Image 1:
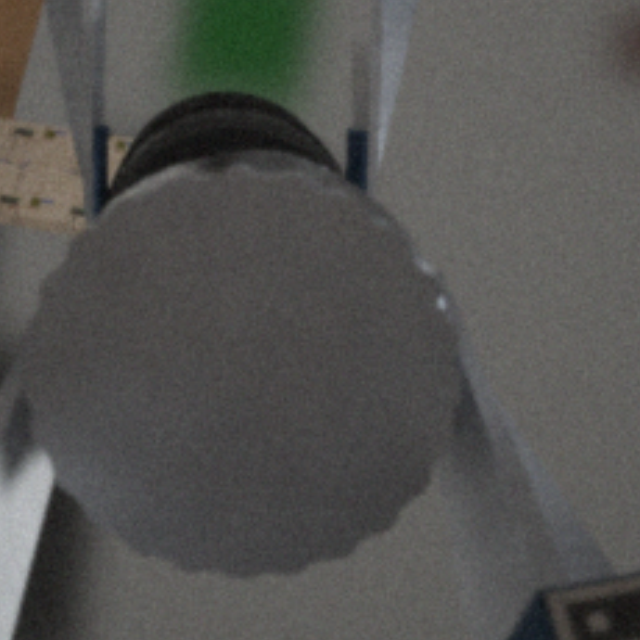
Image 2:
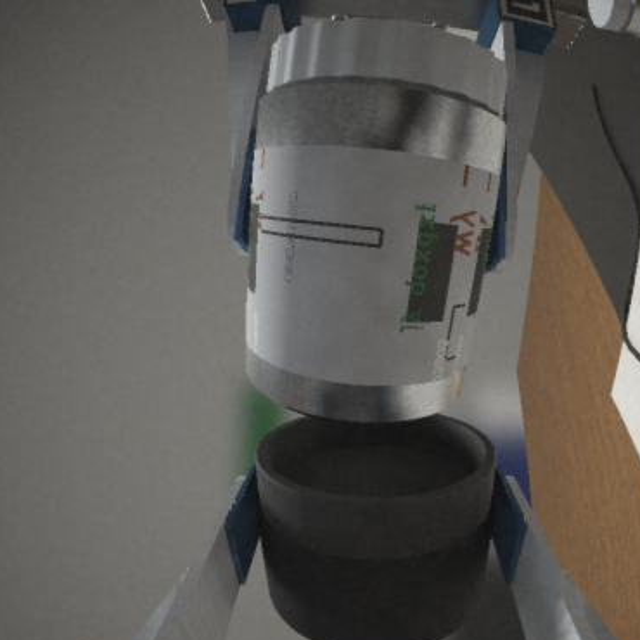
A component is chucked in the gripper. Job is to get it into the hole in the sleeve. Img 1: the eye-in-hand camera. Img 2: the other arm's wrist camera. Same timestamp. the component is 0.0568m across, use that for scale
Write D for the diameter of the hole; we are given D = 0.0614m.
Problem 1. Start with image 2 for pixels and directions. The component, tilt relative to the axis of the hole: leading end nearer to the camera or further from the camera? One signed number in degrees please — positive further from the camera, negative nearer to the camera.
10
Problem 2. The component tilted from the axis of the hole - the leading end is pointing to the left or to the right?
left
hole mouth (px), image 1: (231, 246)
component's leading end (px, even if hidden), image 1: (259, 273)
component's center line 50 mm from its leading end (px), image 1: (249, 328)
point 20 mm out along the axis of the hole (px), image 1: (235, 272)
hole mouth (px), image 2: (375, 443)
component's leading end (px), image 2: (354, 374)
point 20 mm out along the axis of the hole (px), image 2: (375, 373)
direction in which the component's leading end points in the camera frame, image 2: [-0.11, 0.88, 0.47]
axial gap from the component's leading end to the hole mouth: 19.5 mm
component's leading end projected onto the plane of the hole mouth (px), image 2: (355, 442)
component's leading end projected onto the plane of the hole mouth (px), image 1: (253, 246)
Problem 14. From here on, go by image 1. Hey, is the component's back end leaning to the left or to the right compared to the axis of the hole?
left
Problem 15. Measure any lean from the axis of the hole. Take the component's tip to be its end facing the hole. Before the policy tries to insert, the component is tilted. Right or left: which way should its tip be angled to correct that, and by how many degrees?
Left, 5 degrees
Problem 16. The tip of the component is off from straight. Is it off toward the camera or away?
away
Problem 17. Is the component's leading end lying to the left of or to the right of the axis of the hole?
right
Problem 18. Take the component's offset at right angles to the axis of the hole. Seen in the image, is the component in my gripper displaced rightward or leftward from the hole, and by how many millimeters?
Rightward, 5.5 mm
